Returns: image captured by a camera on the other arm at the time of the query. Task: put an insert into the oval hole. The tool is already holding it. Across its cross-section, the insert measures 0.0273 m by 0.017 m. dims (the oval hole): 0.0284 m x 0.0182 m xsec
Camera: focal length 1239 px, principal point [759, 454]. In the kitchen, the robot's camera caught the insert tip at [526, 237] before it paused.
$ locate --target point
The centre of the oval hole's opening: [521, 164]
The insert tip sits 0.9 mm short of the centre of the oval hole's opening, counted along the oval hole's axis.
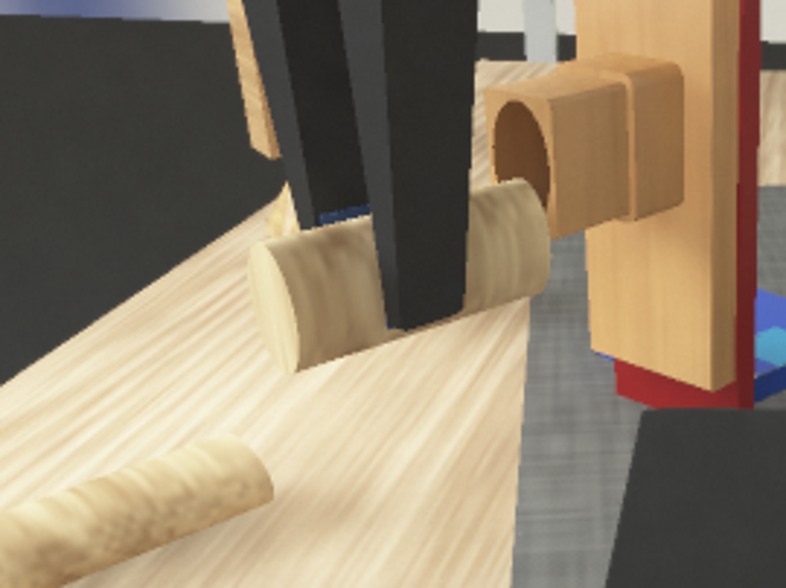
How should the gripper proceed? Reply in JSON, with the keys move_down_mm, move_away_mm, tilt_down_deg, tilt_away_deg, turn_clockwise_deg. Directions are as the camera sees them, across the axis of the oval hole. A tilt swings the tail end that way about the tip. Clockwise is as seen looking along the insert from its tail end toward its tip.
{"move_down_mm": -15.7, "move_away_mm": -5.3, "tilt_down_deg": 2, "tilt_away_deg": -5, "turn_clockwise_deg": 1}
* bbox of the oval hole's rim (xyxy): [492, 100, 550, 226]
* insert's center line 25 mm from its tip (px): [435, 263]
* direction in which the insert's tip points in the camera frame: [0.67, -0.34, 0.66]
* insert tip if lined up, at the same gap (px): [518, 165]
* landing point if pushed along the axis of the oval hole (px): [529, 236]
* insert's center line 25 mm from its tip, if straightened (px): [441, 266]
